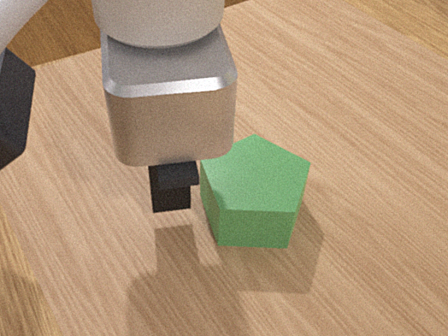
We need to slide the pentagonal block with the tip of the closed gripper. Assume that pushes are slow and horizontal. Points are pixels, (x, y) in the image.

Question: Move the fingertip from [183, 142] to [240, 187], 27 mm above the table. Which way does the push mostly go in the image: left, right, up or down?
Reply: right

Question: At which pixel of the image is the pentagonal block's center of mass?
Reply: [253, 192]

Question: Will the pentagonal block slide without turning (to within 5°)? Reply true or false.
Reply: false
